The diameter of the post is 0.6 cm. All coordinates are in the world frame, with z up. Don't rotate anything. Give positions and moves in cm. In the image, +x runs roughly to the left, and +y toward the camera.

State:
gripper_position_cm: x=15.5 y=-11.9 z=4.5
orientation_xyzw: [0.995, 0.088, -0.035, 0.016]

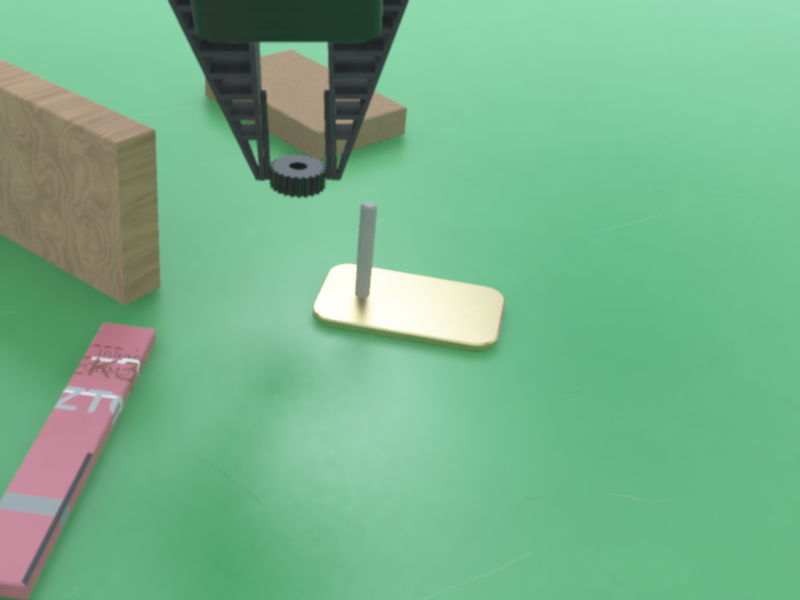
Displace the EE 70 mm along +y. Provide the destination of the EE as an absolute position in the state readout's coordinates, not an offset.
x=15.5 y=-4.9 z=4.5
